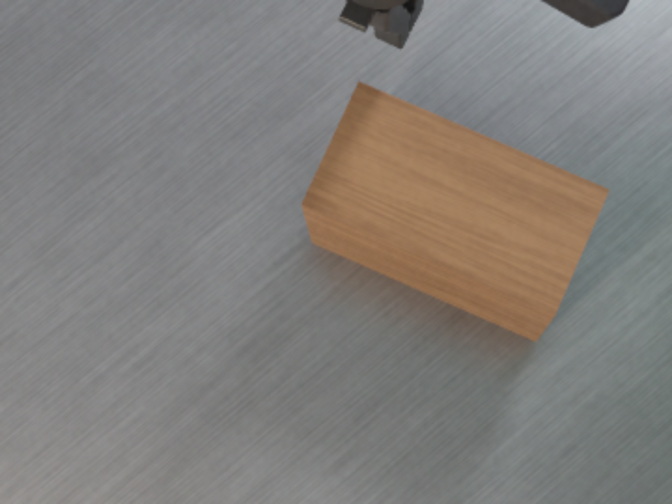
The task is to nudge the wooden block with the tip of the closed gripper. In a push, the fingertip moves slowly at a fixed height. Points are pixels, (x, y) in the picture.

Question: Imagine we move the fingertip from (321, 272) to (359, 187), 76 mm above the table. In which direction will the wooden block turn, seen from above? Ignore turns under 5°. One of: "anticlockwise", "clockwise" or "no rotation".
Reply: clockwise
